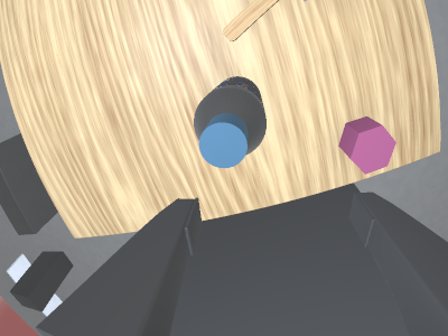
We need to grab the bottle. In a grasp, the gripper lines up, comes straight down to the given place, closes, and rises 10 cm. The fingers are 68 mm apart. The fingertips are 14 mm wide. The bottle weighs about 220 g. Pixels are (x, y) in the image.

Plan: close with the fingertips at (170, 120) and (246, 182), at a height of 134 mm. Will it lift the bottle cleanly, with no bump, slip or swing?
No
